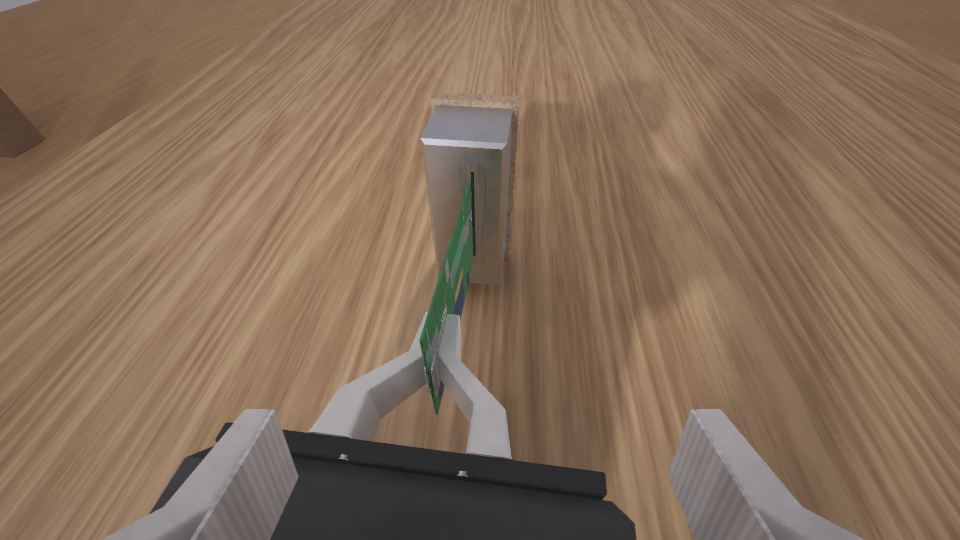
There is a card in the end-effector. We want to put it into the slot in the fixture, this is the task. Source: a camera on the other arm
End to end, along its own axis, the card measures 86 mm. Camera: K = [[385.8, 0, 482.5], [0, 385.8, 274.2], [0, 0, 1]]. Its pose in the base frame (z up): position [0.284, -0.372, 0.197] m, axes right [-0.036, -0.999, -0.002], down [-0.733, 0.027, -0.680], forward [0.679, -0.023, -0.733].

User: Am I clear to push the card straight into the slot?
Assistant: Yes. It's lined up and straight, so guide it straight in.
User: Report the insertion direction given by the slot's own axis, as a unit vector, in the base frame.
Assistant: [0.99, -0.16, 0.00]
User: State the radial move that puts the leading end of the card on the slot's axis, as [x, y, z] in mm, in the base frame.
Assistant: [0.0, 0.0, -0.1]
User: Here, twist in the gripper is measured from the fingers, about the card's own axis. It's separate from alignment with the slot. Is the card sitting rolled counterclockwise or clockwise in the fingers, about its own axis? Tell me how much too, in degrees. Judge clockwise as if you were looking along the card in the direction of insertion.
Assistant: 0.0°
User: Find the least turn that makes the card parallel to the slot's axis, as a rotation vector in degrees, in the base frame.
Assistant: [0, 0, 1]
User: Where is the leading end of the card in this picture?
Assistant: (471, 227)
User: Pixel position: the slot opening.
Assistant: (473, 218)
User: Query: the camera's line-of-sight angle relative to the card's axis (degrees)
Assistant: 41.4°
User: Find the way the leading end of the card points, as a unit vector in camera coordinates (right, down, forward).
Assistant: [0.15, -0.72, 0.67]
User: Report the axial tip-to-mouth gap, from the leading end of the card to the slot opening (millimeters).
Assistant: 7.6 mm
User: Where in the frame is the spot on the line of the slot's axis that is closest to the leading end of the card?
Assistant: (471, 227)
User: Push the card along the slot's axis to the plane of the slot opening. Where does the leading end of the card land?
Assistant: (473, 218)
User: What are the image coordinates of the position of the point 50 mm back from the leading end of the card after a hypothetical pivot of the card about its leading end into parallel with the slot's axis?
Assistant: (453, 304)
